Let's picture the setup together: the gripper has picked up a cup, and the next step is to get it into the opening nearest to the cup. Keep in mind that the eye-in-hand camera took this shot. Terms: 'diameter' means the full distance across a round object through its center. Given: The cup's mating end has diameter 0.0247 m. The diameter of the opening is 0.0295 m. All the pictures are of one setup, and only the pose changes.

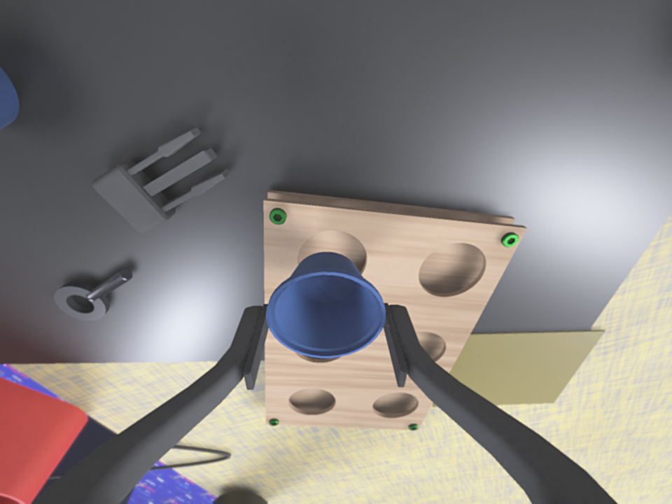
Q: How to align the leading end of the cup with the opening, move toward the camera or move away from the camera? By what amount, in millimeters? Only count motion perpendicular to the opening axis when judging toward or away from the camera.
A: 0.6 mm away
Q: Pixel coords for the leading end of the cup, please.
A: [326, 278]
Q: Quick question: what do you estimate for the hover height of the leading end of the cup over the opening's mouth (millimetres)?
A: 12.8

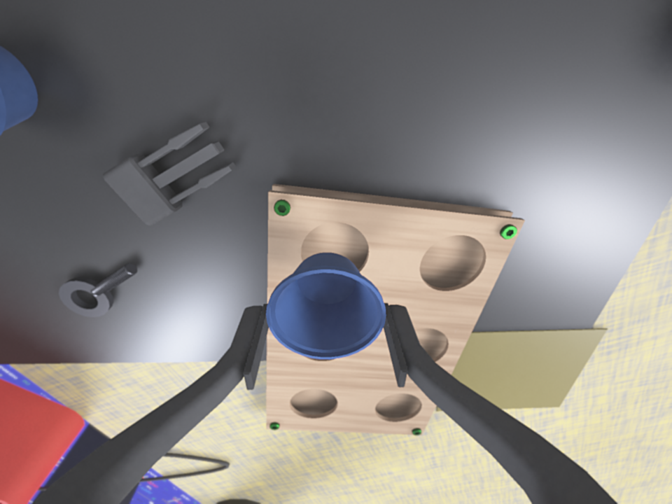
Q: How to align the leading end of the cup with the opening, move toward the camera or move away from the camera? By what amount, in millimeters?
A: 2.4 mm toward
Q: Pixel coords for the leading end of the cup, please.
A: [327, 279]
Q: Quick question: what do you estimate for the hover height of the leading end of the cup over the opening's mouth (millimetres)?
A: 16.1

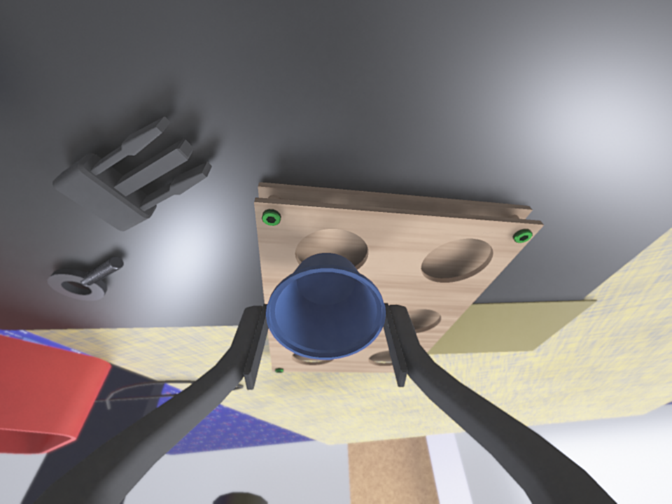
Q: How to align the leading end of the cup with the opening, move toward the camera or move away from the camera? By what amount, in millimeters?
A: 3.1 mm toward
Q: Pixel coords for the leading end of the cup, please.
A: [326, 280]
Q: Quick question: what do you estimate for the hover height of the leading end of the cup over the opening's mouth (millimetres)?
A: 10.1

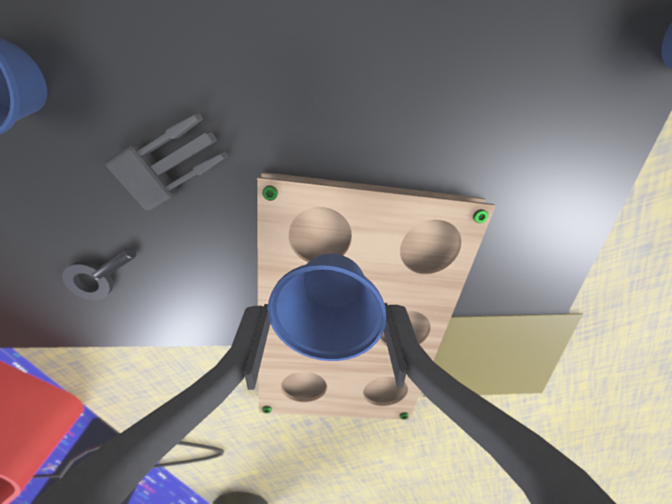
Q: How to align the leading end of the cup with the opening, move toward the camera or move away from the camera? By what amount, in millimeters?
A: 6.0 mm toward
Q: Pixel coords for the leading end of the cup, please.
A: [333, 281]
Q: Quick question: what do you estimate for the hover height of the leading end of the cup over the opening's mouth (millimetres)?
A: 27.9

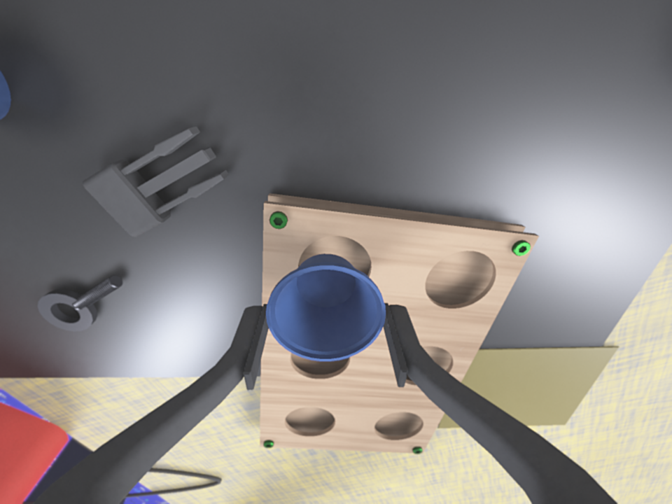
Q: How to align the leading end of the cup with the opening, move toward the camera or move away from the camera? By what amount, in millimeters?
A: 2.3 mm toward
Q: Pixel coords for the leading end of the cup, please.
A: [326, 281]
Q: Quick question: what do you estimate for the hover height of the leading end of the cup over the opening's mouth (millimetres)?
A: 5.7
